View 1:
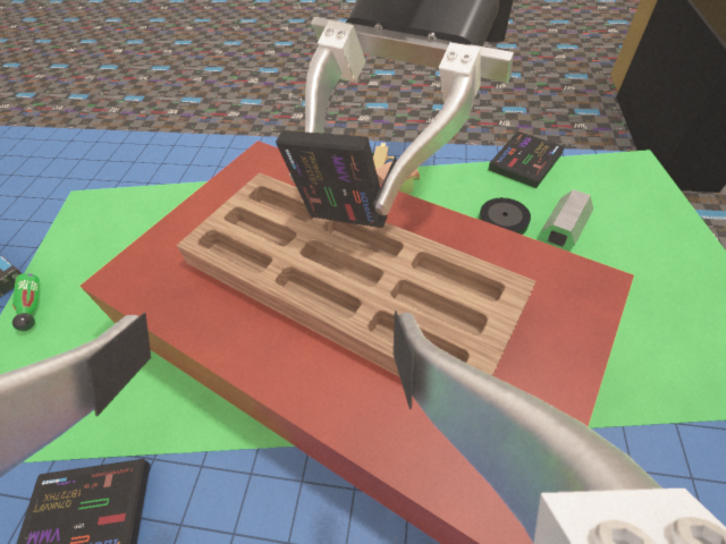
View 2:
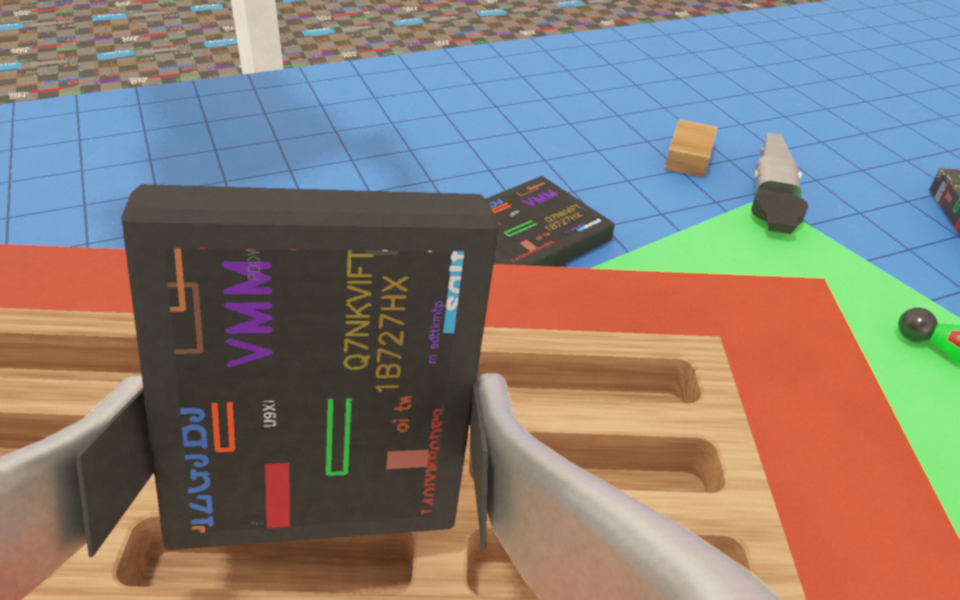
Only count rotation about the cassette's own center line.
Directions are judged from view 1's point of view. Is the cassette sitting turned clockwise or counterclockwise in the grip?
counterclockwise
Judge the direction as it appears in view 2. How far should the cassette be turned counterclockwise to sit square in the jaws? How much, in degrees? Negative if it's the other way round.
-8
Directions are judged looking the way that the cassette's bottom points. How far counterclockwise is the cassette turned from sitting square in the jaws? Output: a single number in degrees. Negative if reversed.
8
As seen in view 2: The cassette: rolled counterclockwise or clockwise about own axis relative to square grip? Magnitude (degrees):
8° counterclockwise
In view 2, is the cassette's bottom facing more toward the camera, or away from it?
away
